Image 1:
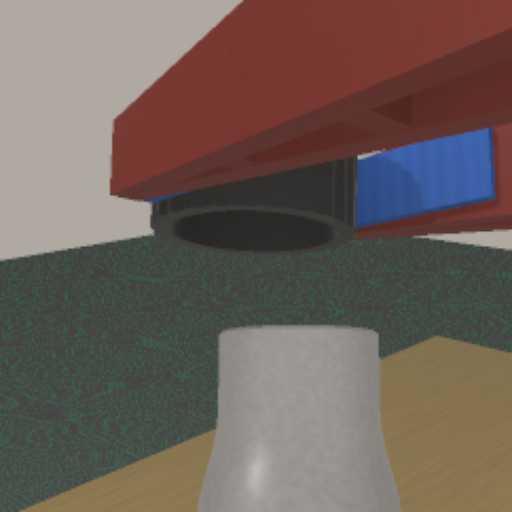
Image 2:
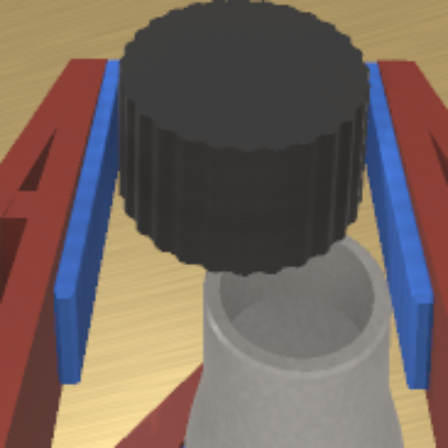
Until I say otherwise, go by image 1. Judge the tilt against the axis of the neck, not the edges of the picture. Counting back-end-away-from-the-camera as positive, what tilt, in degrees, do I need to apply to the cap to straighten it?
-1.6 degrees

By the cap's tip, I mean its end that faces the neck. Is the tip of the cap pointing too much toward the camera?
Yes

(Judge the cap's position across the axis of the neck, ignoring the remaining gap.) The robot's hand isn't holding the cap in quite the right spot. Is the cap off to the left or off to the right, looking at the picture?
It's off to the left.

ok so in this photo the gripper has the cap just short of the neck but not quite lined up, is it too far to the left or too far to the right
too far to the left

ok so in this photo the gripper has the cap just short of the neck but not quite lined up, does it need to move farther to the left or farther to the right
farther to the right

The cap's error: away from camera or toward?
Toward the camera.
